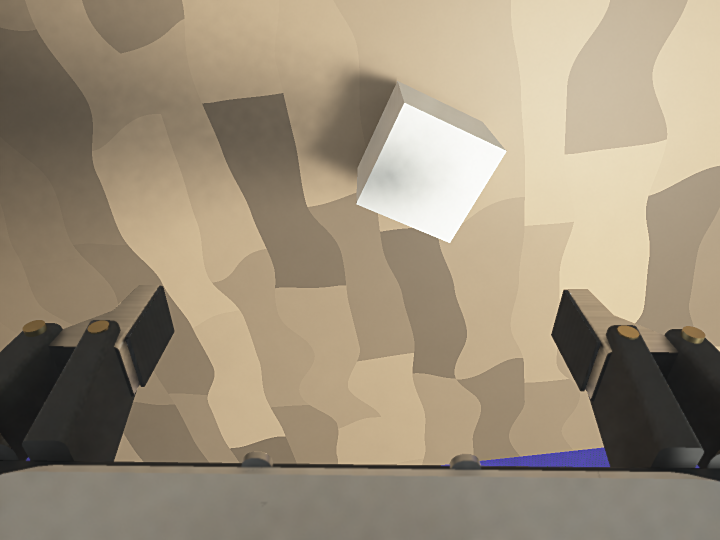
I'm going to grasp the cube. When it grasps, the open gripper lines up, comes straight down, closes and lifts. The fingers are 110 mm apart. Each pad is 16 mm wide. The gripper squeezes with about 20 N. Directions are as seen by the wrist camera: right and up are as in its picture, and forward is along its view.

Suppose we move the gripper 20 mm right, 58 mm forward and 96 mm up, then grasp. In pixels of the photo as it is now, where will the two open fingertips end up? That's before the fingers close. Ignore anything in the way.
(275, 62) and (546, 63)

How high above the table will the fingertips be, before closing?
25 mm

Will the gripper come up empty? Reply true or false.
true
